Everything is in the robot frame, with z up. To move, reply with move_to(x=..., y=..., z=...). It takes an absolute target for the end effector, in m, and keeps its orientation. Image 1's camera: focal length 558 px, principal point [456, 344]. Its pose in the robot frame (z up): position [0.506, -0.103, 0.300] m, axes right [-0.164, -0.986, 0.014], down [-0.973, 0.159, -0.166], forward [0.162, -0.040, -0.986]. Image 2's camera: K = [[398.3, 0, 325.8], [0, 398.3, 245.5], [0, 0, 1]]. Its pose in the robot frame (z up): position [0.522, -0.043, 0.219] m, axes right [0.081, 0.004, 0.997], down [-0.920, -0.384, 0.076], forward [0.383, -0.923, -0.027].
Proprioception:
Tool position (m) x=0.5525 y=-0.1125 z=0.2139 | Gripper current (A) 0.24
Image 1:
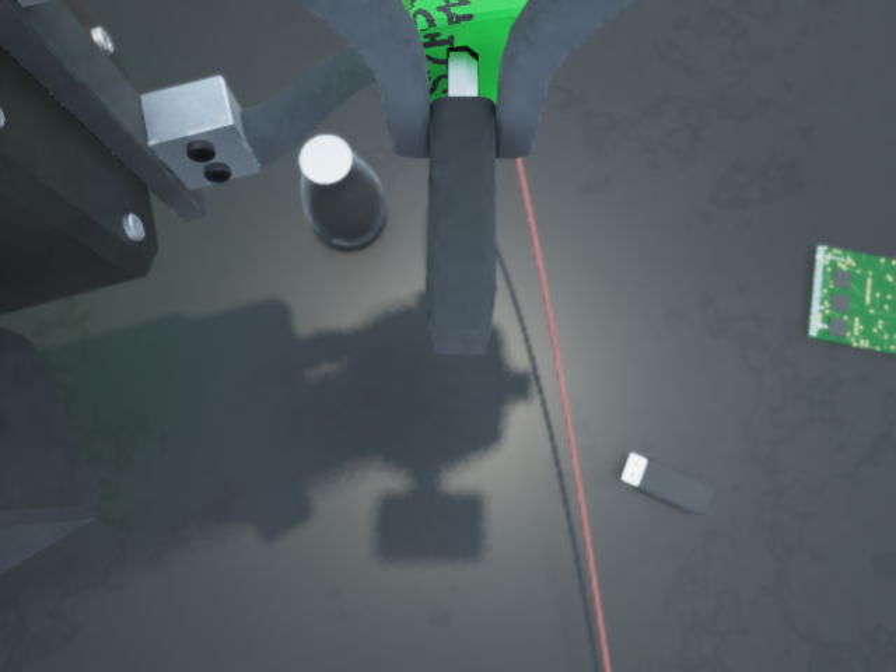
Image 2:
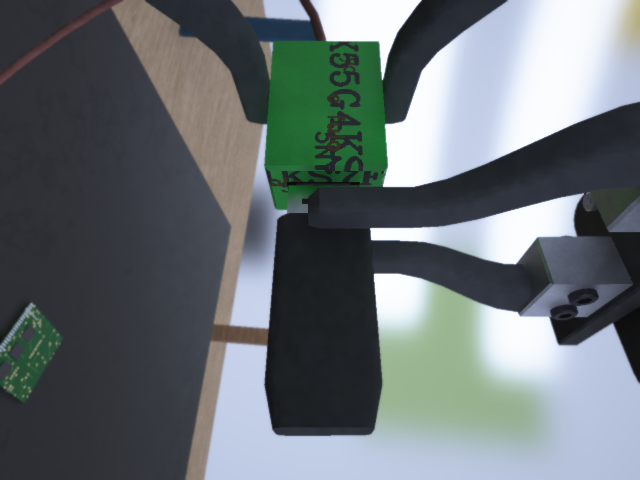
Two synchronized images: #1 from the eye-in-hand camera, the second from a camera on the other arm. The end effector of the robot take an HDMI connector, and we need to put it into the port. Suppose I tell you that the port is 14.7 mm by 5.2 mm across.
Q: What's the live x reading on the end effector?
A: 0.5525
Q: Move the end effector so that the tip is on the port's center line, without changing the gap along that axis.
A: move_to(x=0.5525, y=-0.1125, z=0.2138)
